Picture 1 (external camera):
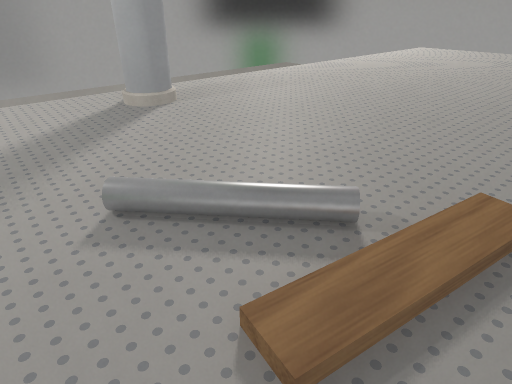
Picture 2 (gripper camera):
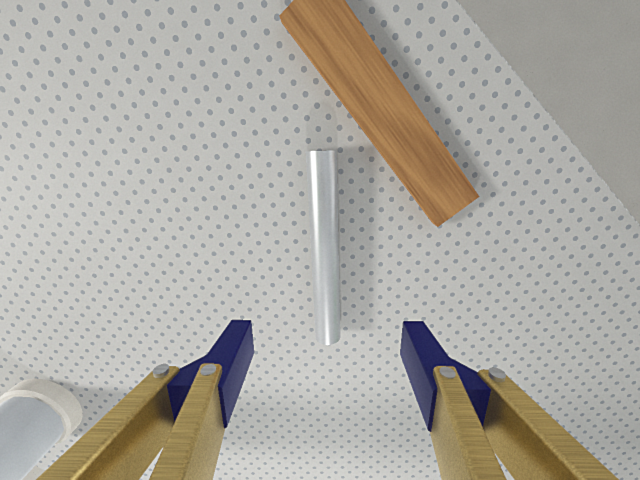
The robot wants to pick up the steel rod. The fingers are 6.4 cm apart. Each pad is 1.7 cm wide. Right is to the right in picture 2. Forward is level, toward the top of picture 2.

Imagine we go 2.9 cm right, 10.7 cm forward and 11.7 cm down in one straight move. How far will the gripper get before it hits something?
All the way
